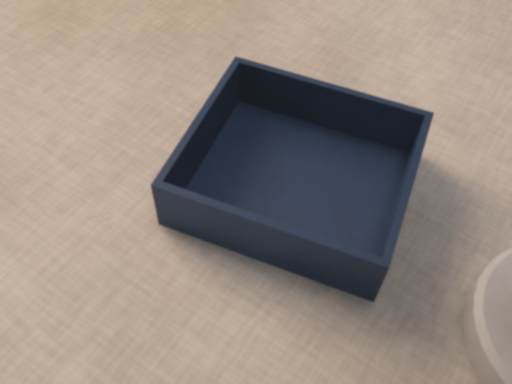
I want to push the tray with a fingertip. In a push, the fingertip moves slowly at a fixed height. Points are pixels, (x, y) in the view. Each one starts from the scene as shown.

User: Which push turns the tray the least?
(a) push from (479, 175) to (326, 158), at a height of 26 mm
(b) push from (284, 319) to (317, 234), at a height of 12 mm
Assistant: (a)

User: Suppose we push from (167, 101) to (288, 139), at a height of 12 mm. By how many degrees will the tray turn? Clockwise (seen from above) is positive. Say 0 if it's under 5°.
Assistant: 16

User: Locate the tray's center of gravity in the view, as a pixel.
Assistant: (297, 174)

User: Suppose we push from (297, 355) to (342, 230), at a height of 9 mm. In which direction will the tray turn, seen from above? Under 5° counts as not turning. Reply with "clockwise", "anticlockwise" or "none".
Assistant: anticlockwise

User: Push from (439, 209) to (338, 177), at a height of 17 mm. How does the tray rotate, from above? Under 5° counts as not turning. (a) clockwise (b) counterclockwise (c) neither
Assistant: c

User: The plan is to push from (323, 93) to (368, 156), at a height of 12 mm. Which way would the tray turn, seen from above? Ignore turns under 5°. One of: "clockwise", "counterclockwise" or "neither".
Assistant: clockwise
